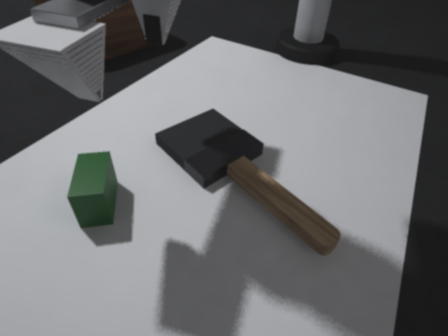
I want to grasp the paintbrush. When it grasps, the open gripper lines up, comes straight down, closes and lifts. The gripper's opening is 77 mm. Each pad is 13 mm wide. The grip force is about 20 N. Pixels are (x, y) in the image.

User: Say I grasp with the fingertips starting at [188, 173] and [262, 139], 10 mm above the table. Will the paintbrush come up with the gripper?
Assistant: Yes.
